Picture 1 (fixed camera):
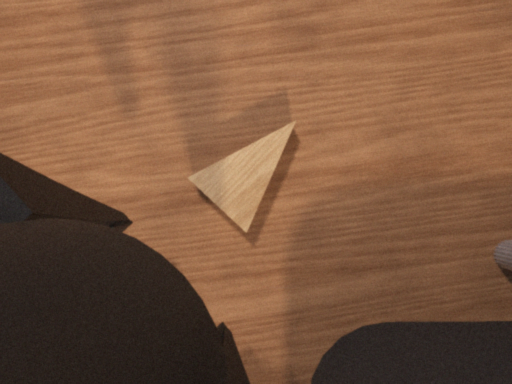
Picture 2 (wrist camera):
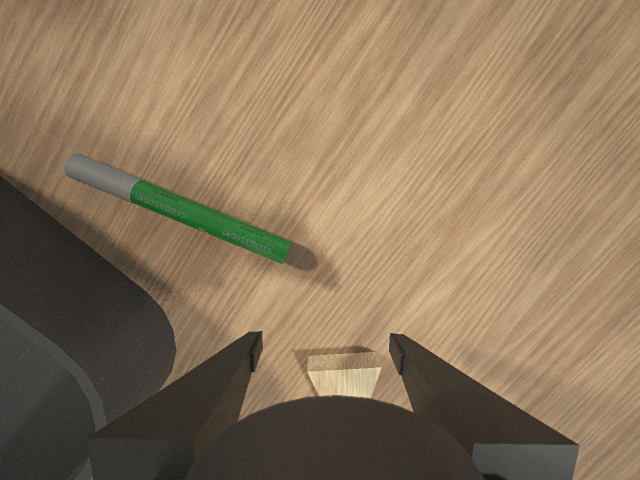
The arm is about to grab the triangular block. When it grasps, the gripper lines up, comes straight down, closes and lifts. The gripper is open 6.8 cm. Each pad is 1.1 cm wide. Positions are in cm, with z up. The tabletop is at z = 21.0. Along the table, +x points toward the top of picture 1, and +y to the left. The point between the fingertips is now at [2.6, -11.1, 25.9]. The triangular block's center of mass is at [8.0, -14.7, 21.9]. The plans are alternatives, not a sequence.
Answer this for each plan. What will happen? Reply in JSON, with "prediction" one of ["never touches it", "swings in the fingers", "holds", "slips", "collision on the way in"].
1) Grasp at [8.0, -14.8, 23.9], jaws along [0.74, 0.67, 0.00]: {"prediction": "never touches it"}
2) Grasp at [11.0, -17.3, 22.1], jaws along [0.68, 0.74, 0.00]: {"prediction": "holds"}
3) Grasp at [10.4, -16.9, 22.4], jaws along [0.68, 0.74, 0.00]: {"prediction": "holds"}
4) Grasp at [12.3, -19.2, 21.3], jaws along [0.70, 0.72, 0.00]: {"prediction": "never touches it"}
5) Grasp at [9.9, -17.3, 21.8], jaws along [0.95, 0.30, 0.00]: {"prediction": "holds"}
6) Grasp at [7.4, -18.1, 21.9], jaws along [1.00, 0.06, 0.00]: {"prediction": "collision on the way in"}
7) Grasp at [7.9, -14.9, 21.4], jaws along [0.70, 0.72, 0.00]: {"prediction": "holds"}
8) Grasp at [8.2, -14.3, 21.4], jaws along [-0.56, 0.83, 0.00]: {"prediction": "collision on the way in"}
